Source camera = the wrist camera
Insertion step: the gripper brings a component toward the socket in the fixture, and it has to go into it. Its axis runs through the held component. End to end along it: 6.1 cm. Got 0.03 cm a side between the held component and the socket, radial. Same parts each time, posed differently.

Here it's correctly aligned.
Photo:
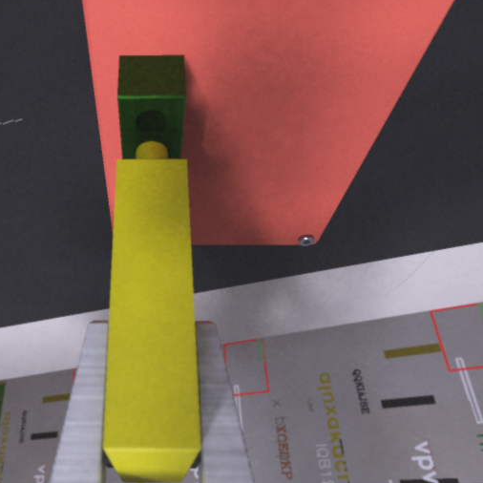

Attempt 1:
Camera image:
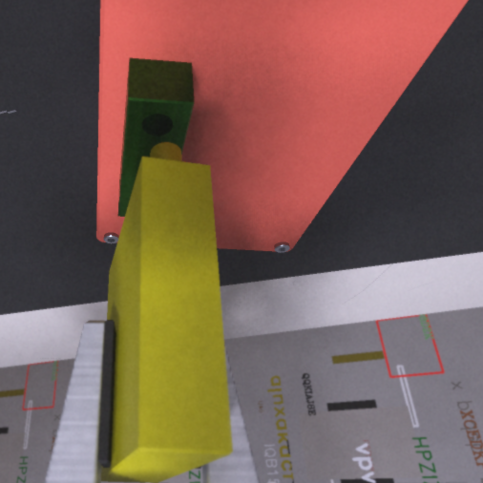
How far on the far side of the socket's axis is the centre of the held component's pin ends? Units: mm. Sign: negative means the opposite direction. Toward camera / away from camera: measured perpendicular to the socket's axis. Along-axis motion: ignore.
-2.6

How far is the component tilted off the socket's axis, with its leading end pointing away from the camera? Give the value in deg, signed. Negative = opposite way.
0

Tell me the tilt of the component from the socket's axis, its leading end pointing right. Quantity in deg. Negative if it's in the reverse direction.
0

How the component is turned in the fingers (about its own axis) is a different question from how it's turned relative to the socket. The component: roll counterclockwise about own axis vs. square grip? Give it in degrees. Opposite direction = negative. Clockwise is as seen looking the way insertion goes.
-12

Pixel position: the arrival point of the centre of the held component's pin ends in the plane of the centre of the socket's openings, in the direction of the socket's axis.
(151, 162)

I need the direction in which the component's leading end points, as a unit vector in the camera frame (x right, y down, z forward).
[0.01, -0.86, 0.51]

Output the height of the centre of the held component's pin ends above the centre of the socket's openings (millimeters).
9.9 mm

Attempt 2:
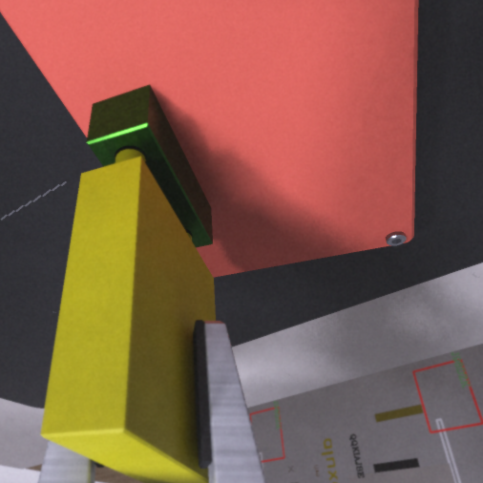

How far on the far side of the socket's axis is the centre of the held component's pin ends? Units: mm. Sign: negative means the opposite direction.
0.1

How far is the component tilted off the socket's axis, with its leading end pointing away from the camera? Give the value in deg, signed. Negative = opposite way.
0

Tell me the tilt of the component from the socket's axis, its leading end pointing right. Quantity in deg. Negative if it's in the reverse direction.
0

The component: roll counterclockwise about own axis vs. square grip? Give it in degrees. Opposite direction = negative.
23

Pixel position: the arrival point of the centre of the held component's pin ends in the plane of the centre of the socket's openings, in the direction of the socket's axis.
(157, 200)

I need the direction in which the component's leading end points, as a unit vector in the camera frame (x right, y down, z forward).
[0.05, -0.82, 0.58]

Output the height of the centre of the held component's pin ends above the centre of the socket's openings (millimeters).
0.2 mm

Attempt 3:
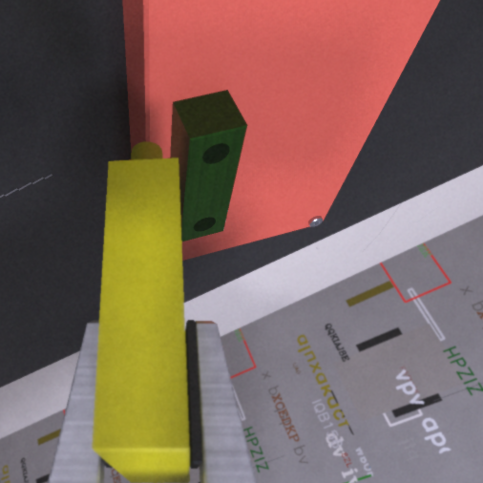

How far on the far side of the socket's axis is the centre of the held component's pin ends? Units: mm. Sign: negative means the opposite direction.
-18.0

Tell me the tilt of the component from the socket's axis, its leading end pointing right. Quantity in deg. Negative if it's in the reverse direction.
16

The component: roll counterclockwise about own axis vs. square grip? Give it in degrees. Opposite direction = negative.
4

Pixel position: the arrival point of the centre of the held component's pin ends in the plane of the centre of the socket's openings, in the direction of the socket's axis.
(145, 177)

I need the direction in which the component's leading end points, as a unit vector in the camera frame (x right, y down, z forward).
[0.01, -0.86, 0.51]

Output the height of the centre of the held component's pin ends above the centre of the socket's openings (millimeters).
5.4 mm

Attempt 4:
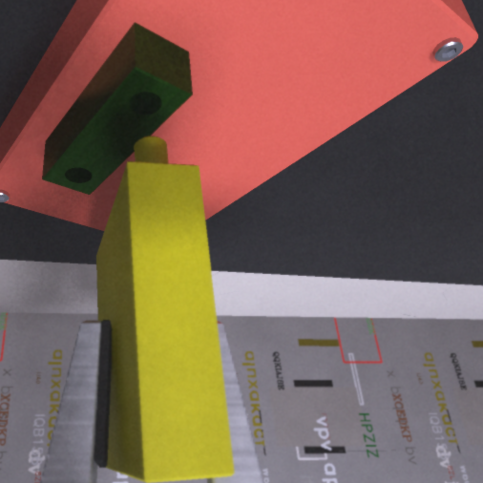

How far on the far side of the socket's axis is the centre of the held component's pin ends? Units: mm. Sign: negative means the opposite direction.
0.9

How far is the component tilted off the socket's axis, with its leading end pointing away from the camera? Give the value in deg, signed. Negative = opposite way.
-5

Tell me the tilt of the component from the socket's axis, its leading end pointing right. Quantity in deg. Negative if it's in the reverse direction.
-3

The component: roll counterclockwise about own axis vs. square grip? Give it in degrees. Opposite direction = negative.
-13

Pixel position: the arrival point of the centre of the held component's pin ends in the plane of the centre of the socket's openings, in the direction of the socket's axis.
(135, 145)

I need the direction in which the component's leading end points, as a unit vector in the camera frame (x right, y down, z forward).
[-0.06, -0.93, 0.37]

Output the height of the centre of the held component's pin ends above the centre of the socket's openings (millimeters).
10.3 mm

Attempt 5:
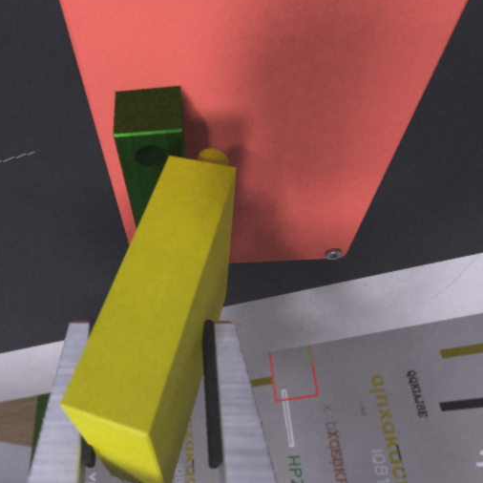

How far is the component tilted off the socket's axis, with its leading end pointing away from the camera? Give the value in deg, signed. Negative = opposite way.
5

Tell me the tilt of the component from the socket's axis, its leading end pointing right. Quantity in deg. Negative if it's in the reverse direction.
18

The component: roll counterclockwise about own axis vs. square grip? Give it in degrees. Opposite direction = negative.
5

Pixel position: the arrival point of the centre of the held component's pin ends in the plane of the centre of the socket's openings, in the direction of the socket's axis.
(212, 197)

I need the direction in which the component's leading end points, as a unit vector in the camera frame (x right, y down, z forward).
[0.34, -0.78, 0.53]

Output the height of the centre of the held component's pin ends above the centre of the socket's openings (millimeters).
2.5 mm

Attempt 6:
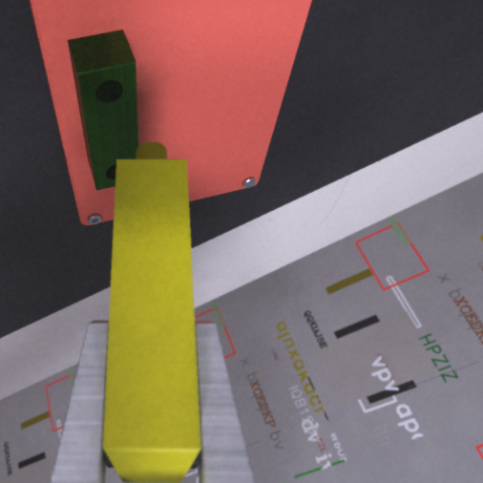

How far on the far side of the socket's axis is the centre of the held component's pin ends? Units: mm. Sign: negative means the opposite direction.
-5.8

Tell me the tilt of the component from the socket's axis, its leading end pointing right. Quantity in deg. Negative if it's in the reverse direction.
16

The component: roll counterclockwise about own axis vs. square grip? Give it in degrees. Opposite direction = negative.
0

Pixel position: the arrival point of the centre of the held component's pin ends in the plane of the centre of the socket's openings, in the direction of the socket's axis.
(123, 116)

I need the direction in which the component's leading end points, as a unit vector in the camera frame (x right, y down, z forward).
[0.01, -0.86, 0.51]

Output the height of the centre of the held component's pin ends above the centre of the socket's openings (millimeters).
27.5 mm

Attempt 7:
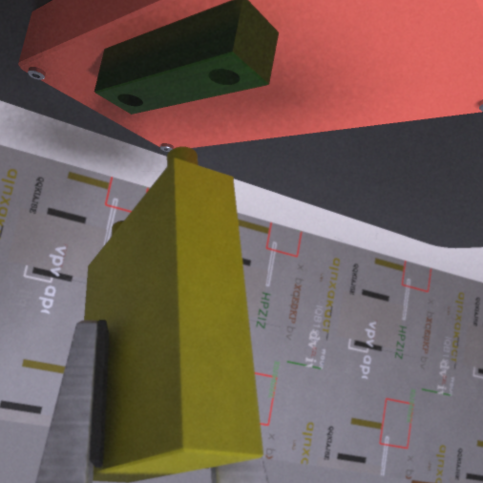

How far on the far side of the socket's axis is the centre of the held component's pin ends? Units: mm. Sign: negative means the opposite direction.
0.1

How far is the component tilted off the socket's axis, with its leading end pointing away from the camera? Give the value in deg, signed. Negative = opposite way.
24

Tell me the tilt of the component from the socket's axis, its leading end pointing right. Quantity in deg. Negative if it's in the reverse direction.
-10

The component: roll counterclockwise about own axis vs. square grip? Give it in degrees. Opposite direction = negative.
-26

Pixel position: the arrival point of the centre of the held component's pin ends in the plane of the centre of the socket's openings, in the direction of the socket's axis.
(172, 89)

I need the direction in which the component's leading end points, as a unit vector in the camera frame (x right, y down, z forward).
[0.01, -0.86, 0.51]

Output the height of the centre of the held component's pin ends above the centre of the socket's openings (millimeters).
27.4 mm
